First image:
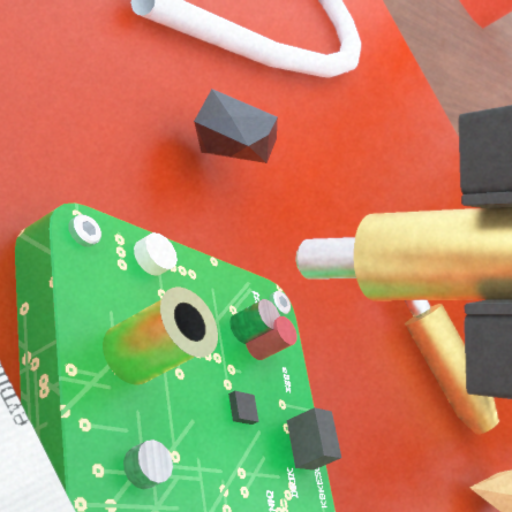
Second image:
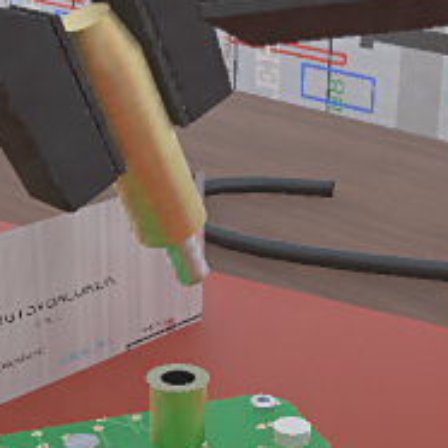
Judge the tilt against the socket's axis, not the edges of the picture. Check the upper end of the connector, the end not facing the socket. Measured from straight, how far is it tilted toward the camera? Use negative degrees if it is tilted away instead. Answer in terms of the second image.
14°

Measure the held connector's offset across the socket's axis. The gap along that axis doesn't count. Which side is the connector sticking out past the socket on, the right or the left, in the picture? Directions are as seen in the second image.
right

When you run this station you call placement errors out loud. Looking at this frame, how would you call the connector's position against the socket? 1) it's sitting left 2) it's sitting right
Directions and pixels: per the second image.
2

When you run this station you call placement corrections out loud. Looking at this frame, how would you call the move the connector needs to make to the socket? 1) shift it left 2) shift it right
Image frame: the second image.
1

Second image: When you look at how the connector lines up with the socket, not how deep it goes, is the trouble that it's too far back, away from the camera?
No

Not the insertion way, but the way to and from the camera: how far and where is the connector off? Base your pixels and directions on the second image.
1.8 mm too close to the camera

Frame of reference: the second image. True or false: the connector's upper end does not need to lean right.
false
